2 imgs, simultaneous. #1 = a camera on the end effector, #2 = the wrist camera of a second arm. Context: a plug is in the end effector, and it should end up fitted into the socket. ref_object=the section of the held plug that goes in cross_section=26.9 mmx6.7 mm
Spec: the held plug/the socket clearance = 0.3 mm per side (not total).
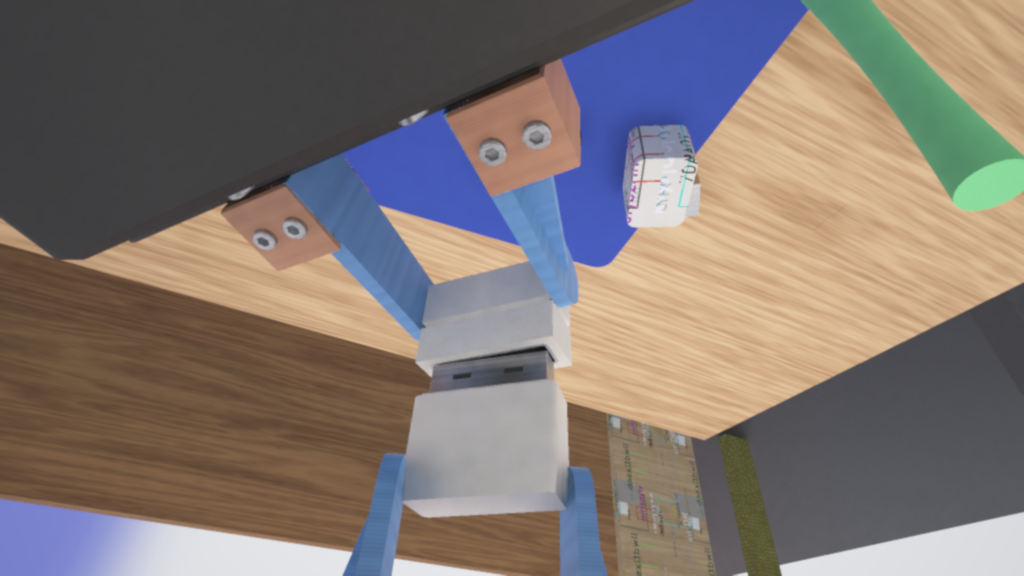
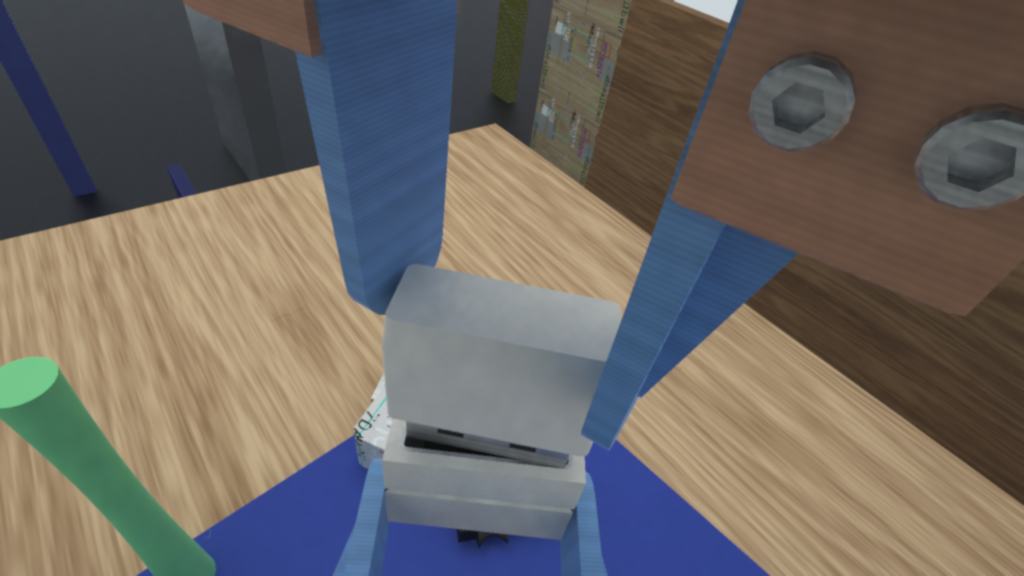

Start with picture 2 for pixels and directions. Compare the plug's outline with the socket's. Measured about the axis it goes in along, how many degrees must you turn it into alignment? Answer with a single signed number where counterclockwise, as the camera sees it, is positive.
+6 degrees
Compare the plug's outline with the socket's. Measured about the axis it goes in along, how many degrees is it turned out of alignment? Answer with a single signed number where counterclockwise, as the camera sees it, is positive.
-6 degrees
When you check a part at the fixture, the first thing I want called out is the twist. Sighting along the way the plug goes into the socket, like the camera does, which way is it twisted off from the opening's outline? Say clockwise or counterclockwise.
clockwise
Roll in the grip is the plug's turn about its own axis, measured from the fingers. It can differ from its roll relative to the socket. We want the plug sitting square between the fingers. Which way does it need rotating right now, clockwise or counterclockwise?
It needs rotating clockwise, by 23°.
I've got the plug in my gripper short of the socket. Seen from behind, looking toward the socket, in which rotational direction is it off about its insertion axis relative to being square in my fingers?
Counter-clockwise
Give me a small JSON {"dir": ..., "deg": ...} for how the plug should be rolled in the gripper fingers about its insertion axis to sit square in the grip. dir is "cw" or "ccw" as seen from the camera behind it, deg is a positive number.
{"dir": "cw", "deg": 23}
